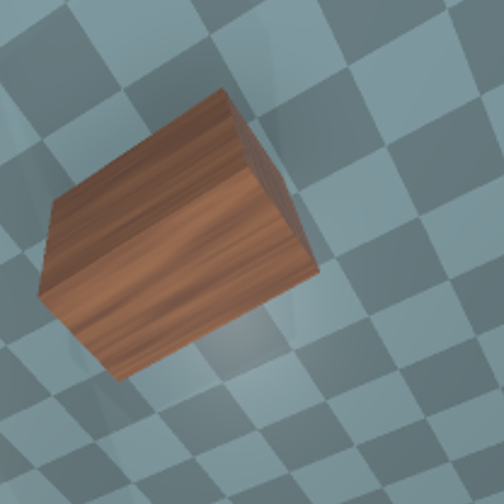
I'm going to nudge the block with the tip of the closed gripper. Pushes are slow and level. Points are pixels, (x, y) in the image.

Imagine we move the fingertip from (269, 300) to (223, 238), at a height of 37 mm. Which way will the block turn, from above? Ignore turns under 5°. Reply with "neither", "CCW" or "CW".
CCW

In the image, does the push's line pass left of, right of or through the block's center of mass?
Right of it

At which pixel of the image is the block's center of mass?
(171, 232)

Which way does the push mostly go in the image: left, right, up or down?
up
